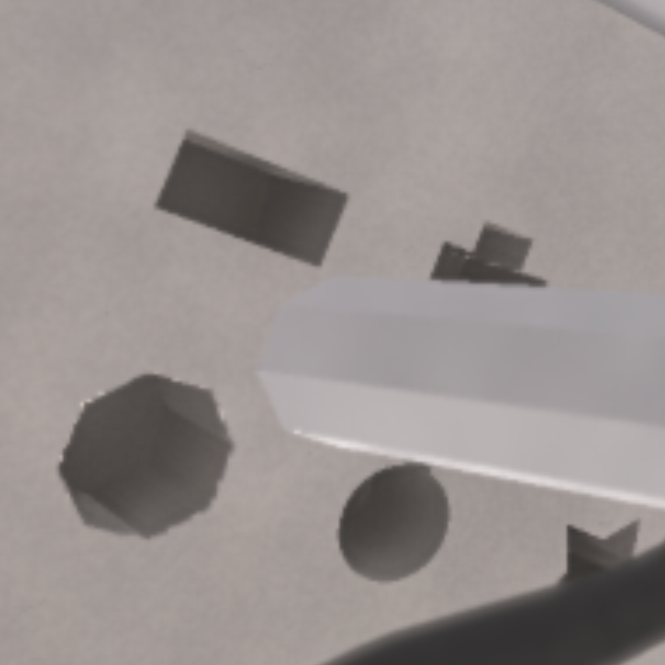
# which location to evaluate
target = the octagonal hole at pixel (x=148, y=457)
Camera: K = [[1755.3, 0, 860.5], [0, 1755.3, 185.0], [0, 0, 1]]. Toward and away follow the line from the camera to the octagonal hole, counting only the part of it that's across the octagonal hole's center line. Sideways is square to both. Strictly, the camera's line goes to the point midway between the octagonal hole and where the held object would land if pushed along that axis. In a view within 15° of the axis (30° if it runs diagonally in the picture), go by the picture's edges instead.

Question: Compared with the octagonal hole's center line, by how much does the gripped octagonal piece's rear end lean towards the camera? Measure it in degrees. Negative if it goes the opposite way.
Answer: -2
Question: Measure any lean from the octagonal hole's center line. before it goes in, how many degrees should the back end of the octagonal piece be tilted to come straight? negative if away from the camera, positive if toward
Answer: +2°
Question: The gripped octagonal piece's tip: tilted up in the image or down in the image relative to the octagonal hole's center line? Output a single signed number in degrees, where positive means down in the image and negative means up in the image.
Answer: 8
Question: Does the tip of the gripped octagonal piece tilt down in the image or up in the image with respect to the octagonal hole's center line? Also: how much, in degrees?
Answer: down, 8°
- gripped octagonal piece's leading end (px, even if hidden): (333, 360)
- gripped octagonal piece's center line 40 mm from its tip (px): (650, 399)
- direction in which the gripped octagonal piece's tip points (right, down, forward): [-0.72, 0.00, 0.69]
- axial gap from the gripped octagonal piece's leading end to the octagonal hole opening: 30.8 mm
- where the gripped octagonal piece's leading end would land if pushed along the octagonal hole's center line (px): (198, 302)
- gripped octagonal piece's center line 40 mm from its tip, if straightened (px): (594, 472)
